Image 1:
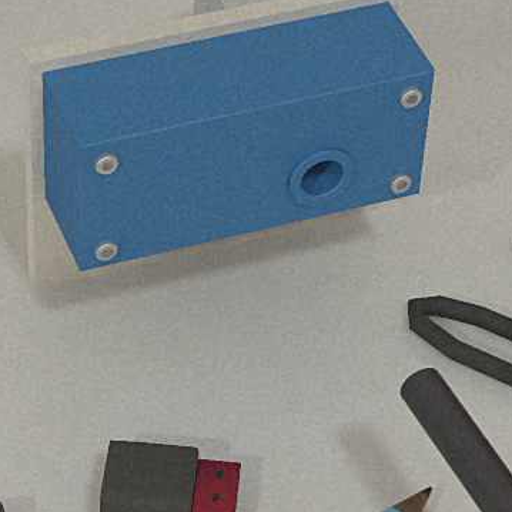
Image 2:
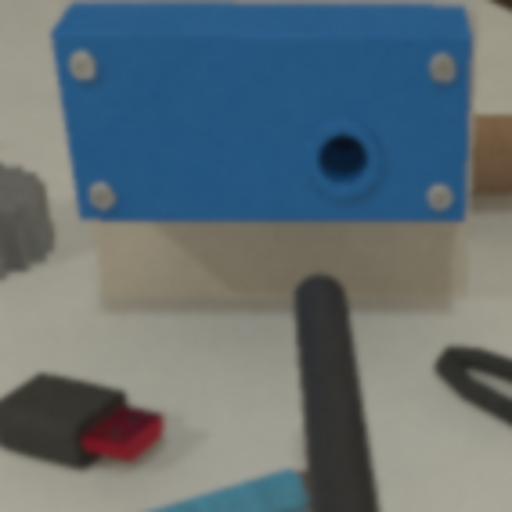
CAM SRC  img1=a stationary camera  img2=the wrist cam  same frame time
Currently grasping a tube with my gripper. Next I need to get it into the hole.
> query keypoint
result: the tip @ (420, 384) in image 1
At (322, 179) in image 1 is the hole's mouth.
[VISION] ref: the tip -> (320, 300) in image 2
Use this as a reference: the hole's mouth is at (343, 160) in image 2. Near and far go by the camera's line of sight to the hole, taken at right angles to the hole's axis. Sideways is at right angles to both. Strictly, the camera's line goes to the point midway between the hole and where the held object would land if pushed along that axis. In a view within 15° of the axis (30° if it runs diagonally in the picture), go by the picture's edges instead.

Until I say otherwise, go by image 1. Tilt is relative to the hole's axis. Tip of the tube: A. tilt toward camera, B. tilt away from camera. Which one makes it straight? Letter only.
B

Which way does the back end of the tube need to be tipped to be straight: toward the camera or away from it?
The back end needs to be tipped toward the camera.

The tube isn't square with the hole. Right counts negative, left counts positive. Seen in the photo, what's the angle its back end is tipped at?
-4°

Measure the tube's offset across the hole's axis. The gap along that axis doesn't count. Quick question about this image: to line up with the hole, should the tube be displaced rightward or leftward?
It should be displaced rightward.

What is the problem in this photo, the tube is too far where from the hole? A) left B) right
A

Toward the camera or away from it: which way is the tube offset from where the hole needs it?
Away
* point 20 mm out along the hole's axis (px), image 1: (358, 239)
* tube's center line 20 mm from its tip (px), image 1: (468, 453)
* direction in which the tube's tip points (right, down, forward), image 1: [-0.42, -0.65, 0.64]
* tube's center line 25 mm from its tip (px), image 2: (328, 366)
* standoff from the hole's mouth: 59.7 mm
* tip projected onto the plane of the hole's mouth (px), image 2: (327, 178)
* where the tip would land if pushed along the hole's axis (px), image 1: (307, 194)
